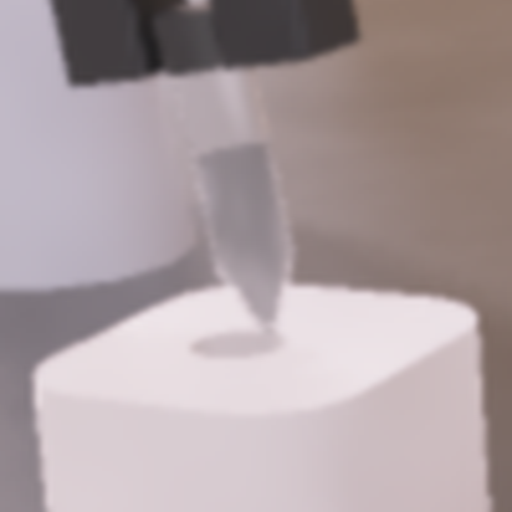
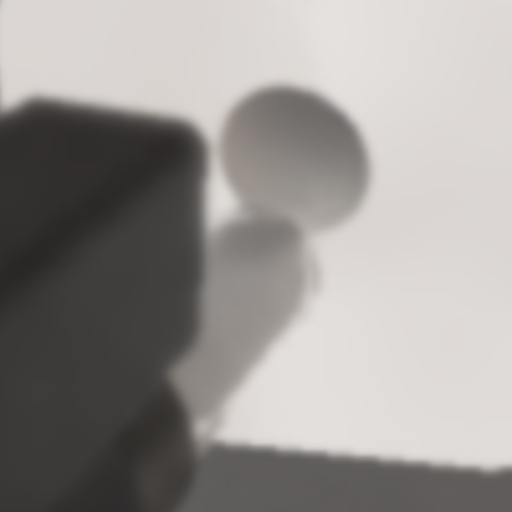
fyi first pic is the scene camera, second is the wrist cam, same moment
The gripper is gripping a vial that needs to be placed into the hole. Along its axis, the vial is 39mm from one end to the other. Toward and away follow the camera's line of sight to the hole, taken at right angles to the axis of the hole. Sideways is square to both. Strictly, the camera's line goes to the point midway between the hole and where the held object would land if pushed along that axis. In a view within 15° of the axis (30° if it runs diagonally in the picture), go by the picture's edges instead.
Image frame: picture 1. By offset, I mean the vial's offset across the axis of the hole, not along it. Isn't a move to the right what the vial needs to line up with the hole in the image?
No

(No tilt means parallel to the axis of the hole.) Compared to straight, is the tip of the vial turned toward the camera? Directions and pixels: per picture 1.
Yes

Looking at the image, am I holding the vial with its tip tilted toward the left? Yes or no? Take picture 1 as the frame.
No

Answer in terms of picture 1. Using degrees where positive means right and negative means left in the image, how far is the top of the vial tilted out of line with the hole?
-7°

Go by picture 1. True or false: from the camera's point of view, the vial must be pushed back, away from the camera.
True

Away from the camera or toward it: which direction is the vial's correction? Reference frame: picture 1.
Away from the camera.

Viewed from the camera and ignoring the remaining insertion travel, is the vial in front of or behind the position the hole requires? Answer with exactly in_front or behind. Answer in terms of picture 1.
in_front
